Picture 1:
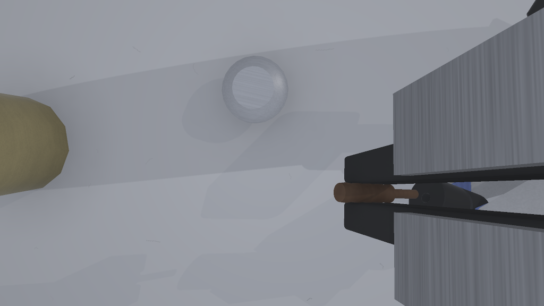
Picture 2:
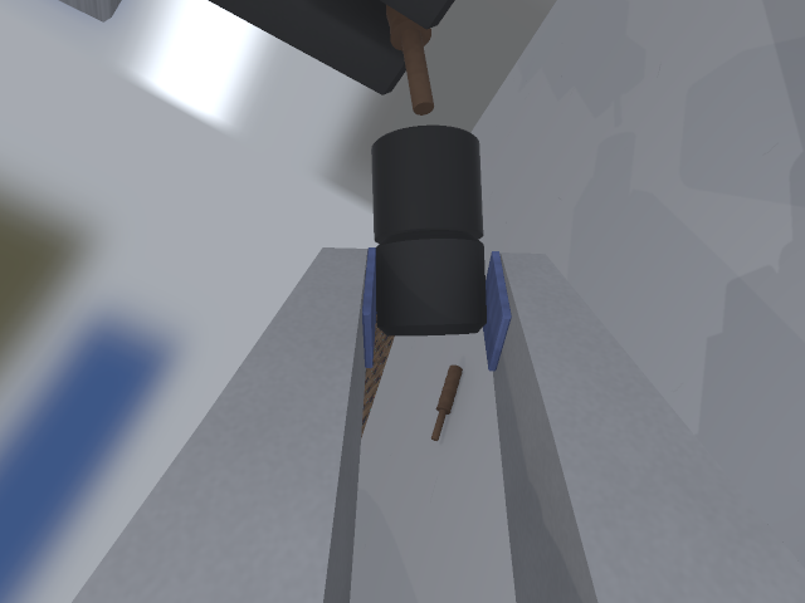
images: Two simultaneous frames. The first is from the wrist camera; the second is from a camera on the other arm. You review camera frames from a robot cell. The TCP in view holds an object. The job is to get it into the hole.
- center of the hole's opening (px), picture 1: (425, 197)
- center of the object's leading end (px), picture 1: (415, 194)
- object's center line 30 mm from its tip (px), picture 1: (357, 192)
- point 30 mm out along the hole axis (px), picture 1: (371, 179)
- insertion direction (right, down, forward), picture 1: [0.86, 0.28, 0.43]
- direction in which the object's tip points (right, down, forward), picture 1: [0.88, 0.07, 0.47]
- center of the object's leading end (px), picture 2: (423, 108)
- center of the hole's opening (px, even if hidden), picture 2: (425, 146)
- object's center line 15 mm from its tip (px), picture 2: (410, 34)
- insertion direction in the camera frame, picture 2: [0.03, 1.00, -0.04]
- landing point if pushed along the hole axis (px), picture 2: (425, 146)
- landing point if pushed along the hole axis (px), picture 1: (425, 197)

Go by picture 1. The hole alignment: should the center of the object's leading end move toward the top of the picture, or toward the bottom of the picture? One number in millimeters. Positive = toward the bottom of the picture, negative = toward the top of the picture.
0.0

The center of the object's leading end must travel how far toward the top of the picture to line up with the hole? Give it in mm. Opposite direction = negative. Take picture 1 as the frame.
0.0

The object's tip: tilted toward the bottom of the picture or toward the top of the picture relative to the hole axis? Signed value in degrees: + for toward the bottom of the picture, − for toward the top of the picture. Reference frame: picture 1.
-12

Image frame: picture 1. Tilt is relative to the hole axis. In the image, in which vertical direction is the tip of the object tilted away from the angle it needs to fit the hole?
Up

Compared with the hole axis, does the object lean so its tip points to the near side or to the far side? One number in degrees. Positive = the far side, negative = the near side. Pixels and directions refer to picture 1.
3

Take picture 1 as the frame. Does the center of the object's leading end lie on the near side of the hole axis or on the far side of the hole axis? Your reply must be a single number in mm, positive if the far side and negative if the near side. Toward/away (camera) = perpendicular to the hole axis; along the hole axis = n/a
0.0

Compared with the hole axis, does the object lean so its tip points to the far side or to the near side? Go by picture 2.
near side

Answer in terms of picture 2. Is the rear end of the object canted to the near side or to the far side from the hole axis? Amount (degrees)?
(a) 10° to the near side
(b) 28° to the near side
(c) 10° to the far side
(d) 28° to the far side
c

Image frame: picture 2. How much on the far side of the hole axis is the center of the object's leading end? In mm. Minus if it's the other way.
0.0

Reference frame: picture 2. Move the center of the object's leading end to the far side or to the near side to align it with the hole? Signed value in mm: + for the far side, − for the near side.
0.0
